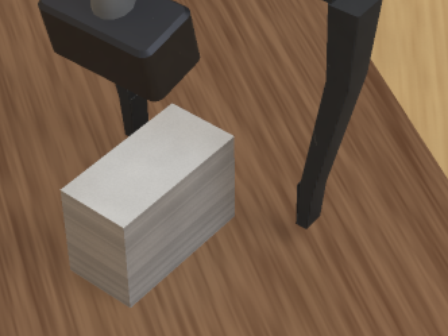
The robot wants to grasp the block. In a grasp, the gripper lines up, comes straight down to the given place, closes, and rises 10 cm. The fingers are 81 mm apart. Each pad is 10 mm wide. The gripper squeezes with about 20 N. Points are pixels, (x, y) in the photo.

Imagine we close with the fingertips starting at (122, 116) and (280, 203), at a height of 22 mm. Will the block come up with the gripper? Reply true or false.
true
